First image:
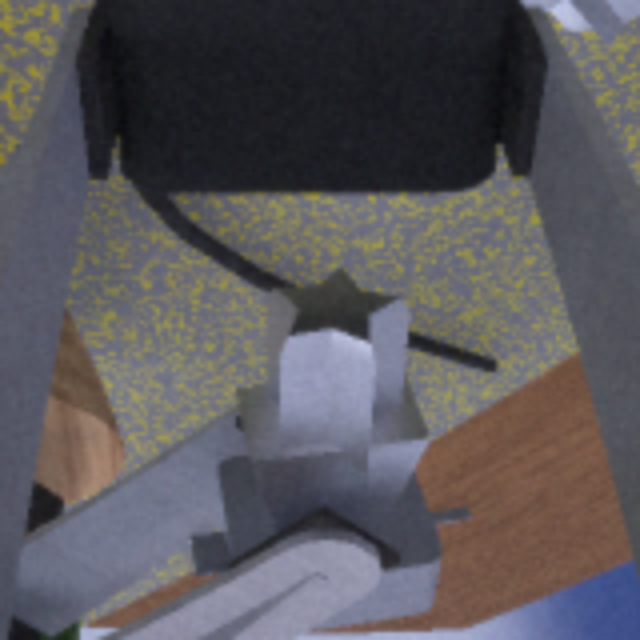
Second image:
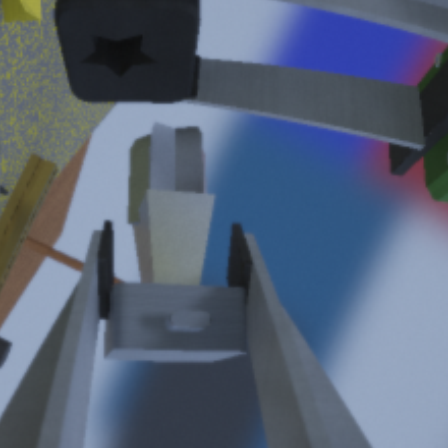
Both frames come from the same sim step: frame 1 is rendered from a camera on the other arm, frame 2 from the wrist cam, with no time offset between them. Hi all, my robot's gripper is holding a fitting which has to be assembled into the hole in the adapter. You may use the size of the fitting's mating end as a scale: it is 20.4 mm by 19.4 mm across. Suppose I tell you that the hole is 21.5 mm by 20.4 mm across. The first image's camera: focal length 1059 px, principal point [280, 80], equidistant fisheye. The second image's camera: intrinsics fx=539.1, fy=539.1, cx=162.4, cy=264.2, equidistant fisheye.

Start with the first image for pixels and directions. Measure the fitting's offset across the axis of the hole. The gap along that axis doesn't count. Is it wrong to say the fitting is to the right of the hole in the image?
No
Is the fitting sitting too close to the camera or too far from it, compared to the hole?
Too close
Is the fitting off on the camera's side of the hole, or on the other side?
the camera's side
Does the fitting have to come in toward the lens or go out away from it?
out
